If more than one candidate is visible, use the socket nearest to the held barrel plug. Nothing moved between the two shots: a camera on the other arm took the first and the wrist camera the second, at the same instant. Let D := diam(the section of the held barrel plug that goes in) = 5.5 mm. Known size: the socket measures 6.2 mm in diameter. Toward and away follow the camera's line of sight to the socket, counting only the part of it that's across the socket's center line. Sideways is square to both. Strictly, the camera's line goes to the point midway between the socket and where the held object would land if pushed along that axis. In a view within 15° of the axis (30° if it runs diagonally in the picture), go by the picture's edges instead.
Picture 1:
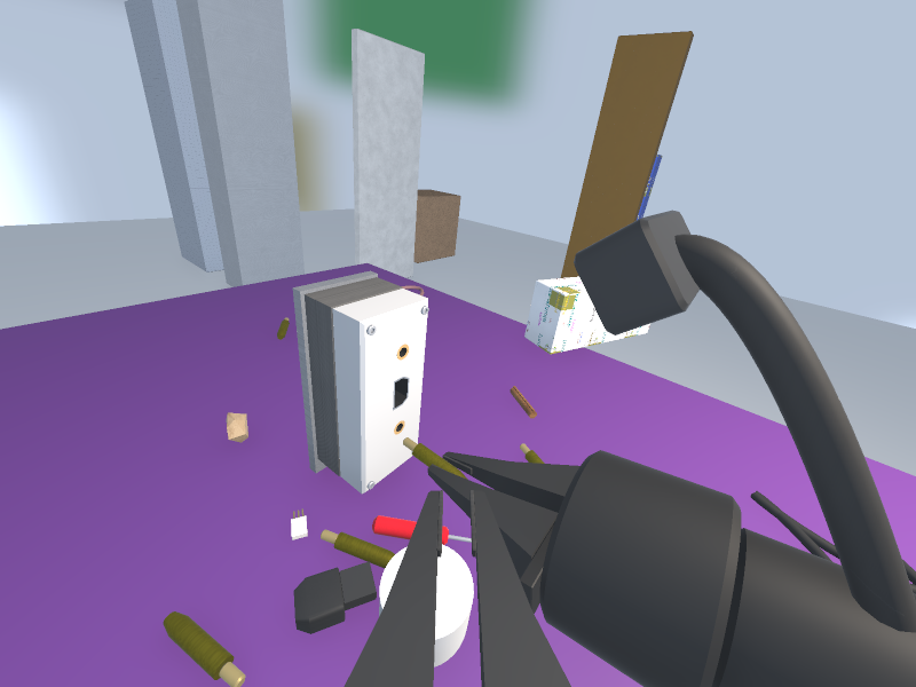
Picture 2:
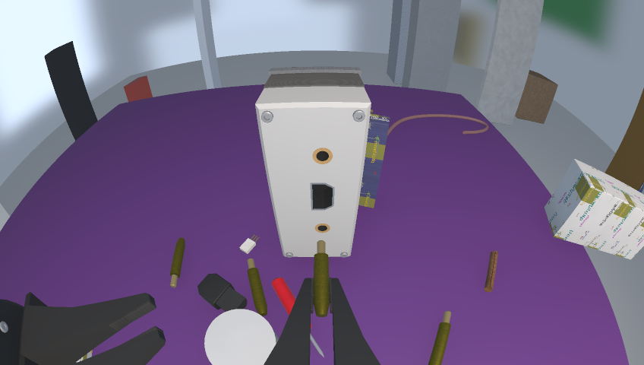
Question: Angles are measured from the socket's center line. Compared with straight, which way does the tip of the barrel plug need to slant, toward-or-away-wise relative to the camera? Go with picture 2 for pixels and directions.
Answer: Away from the camera
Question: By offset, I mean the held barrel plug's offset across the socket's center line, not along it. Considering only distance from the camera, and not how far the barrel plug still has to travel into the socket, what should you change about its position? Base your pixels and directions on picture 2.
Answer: Move it closer to the camera
